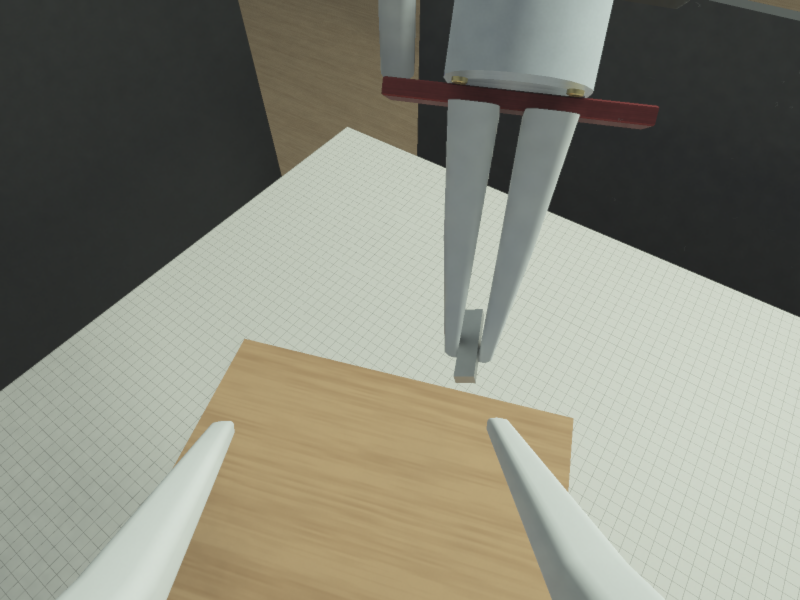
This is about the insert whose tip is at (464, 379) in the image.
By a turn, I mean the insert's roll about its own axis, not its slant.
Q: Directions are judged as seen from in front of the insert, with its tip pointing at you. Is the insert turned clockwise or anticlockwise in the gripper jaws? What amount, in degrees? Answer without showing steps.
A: Anticlockwise, 16°

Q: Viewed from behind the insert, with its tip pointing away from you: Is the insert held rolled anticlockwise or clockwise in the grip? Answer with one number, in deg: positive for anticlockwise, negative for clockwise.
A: -16
